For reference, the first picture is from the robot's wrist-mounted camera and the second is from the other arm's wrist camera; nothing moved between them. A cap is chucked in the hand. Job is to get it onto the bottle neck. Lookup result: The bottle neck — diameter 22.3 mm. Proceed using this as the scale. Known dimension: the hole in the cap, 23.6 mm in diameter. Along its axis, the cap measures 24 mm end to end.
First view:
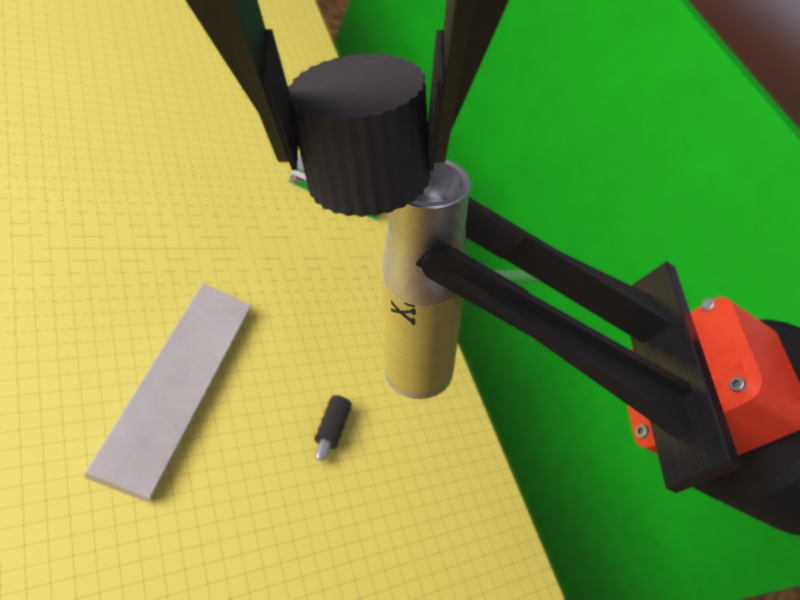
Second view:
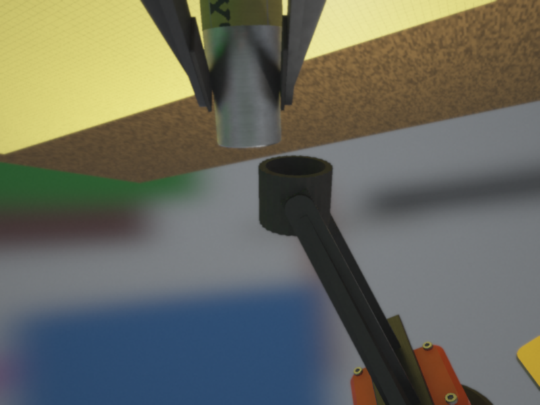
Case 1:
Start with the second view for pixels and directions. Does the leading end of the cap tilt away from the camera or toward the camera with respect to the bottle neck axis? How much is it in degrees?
5° toward
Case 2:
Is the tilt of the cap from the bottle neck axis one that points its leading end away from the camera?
no
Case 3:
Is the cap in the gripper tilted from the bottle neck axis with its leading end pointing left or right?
right
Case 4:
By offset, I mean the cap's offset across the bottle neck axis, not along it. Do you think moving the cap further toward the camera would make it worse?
No
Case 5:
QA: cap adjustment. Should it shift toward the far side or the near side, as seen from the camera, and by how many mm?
Near side, 14.0 mm
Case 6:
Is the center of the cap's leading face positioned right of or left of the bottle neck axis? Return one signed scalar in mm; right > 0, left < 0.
16.6
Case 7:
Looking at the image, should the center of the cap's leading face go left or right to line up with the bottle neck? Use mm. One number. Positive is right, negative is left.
-16.6
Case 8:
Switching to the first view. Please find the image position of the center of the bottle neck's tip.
(429, 180)
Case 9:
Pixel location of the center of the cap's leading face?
(369, 178)
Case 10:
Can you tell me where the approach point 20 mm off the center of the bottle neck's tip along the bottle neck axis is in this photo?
(432, 114)
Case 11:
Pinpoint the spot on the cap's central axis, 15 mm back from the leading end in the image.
(361, 121)
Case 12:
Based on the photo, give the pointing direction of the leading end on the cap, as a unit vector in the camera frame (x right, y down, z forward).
[0.08, 0.70, 0.71]
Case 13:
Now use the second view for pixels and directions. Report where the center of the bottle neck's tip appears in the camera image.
(249, 142)
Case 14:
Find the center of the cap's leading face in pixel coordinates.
(295, 165)
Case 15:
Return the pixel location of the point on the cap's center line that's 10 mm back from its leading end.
(294, 189)
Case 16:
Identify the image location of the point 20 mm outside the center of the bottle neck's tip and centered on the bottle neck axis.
(252, 196)
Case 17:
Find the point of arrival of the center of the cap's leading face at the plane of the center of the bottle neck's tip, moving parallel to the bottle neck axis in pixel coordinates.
(294, 134)
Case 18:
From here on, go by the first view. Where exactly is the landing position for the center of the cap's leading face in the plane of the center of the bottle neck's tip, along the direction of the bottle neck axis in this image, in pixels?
(370, 217)
